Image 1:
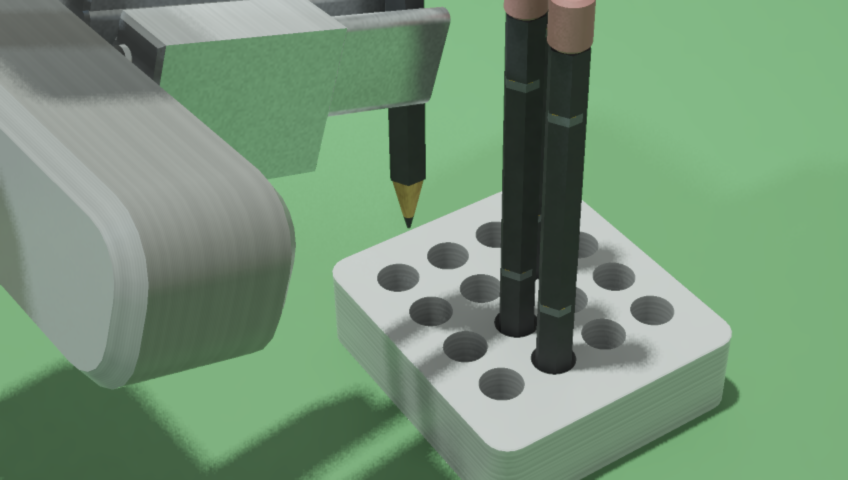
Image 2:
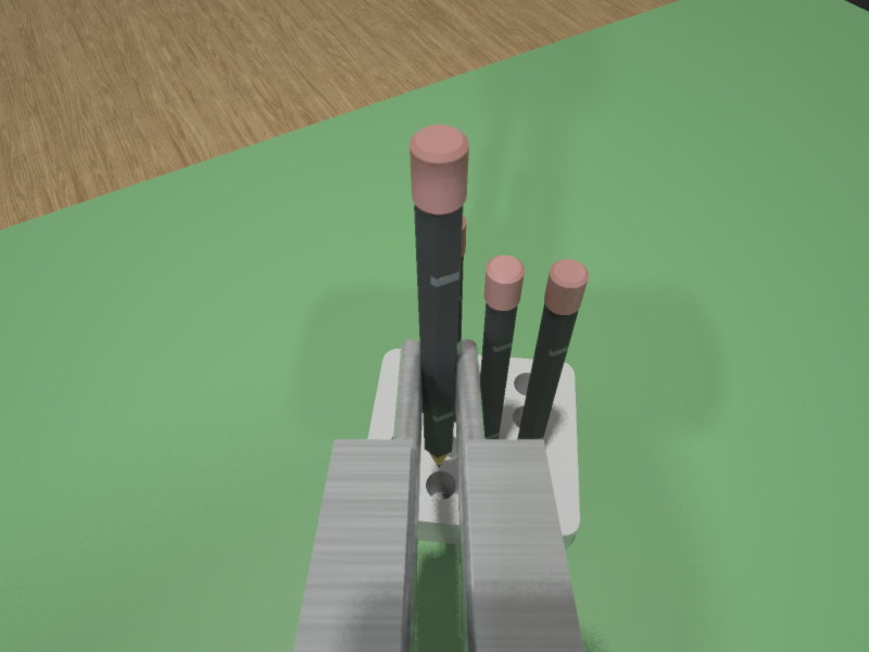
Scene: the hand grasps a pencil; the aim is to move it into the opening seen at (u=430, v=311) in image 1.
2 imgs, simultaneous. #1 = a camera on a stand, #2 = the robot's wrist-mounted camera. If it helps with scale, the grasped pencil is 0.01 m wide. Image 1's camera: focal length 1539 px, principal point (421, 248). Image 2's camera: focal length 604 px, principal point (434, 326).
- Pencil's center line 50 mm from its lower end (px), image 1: (405, 61)
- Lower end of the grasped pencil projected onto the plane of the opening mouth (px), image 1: (411, 321)
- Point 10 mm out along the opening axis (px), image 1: (430, 283)
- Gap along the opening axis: 32 mm
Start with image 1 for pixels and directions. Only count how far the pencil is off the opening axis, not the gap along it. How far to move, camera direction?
4 mm away from the camera.
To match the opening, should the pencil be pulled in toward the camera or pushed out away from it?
Pushed out
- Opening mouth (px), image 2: (440, 485)
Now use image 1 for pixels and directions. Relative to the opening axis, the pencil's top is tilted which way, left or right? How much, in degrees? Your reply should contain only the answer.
0°
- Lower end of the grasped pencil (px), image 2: (438, 465)
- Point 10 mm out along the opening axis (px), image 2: (440, 474)
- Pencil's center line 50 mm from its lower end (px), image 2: (439, 389)
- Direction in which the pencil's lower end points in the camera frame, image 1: [0.01, 0.75, 0.66]
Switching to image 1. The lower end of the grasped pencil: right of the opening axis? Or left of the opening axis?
Left
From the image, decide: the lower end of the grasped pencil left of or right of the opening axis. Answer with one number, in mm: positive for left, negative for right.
+5
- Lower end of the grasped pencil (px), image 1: (408, 227)
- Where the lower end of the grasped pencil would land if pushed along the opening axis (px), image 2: (440, 501)
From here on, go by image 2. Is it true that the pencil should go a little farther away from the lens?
Yes
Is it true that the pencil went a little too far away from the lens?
No
